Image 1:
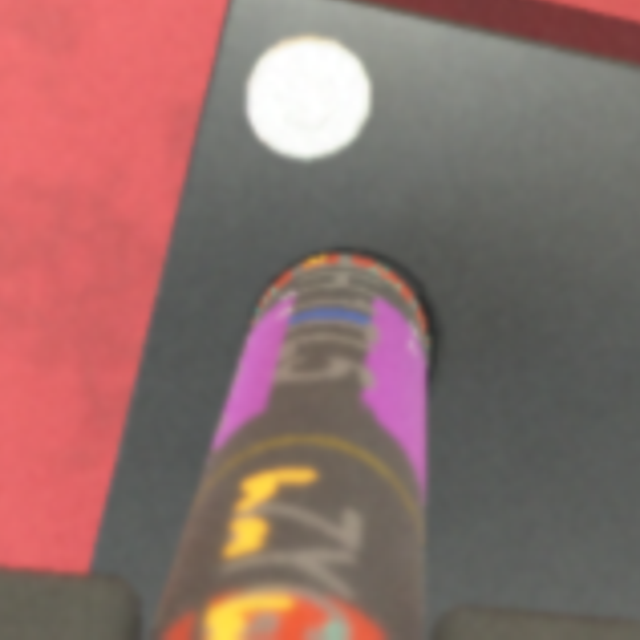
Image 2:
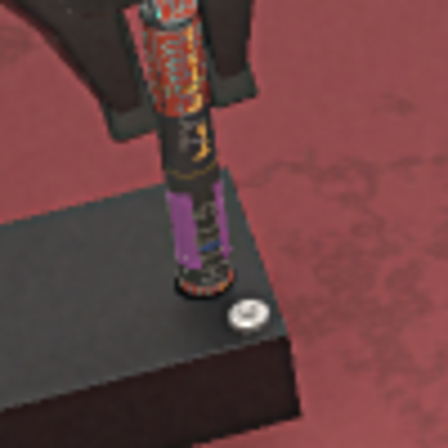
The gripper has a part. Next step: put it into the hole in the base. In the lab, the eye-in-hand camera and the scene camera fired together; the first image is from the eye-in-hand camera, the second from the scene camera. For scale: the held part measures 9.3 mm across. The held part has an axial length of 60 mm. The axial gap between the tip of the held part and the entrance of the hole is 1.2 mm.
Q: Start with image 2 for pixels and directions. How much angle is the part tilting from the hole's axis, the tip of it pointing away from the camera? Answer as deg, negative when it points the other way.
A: +1
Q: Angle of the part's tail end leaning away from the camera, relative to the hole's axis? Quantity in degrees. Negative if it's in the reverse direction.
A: -1
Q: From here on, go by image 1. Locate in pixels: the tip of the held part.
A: (338,345)
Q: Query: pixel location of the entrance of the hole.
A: (344,350)
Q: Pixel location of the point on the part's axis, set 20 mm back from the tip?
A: (314,490)
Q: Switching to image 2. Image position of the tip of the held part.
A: (205,275)
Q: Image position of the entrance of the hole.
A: (203,279)
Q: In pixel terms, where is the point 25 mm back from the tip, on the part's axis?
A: (190,166)
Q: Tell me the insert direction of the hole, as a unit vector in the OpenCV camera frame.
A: [0.03, 0.78, 0.62]
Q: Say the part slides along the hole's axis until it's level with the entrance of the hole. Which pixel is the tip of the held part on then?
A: (206,281)
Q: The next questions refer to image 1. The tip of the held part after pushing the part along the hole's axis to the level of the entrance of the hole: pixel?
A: (339,337)
